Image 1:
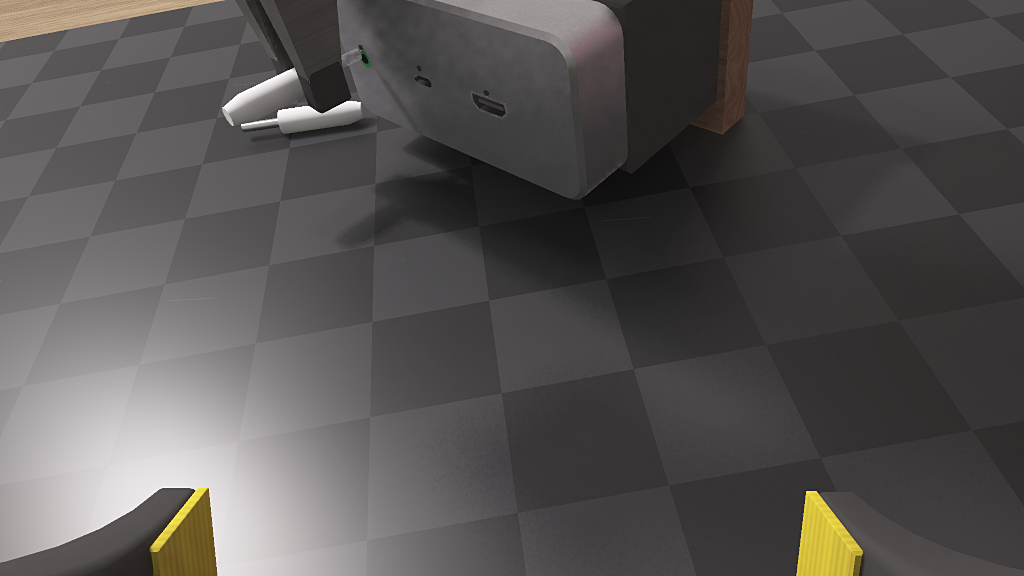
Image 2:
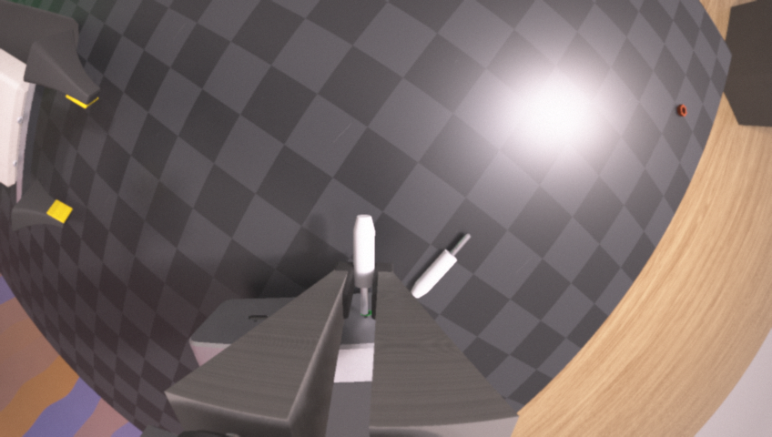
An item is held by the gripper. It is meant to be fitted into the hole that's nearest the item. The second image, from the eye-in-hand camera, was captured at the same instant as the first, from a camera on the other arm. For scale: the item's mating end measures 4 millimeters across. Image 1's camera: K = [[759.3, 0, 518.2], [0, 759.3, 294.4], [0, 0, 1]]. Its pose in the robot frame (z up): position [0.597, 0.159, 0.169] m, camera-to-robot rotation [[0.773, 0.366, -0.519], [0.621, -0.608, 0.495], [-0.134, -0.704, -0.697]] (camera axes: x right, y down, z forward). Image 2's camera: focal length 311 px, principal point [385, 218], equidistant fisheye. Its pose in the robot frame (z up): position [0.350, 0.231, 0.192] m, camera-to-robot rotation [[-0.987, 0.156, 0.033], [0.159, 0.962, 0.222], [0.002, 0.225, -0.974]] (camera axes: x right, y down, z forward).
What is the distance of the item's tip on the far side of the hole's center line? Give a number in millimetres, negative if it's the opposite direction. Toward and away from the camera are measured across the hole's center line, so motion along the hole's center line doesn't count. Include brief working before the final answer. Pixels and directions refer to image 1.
Image 1: leading end at [359, 53], hole at [364, 59]
Image 2: leading end at [364, 313], hole at [366, 312]
Let g be the gap along the axis, d the offset away from image 1's camera, and s the offset downward in image 1
s ≈ -2.6 mm
In image 1 it looks 0.4 mm out along the axis: 0.88 g + 0.48 d = 0.4
In image 2 it looks -1.2 mm across the axis (right is positive): 0.93 d - 0.37 s = -1.2
Solving: g = 1.7 mm, d = -2.3 mm
=> -2.3
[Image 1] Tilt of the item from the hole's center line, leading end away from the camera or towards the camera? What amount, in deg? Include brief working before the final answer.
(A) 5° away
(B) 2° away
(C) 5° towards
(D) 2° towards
If it were straight, the item would be seen about 62° from end-on
It's seen about 67° from end-on
Its tail end leans 67 - 62 = 5° away from the camera, so its leading end points towards the camera
=> C
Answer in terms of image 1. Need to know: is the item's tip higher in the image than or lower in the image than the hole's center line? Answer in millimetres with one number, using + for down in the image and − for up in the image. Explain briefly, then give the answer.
Leading end at [359, 53], hole at [364, 59]
Gap along the axis ≈ 1.7 mm
Pushed straight in, it lands at [363, 51]
Its miss has a component of 7.6 px up in the image
Scale that way ≈ 2.88 px/mm
Offset = 7.6 / 2.88 = 2.6 mm
=> -2.6
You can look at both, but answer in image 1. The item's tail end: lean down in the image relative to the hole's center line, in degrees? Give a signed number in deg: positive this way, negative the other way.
-3
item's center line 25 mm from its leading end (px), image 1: [301, 81]
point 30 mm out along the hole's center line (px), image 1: [300, 96]
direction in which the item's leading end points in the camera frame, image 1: [0.75, -0.53, 0.40]
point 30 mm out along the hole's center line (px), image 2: [359, 263]
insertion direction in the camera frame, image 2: [0.10, 0.97, 0.22]
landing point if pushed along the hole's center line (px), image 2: [364, 316]
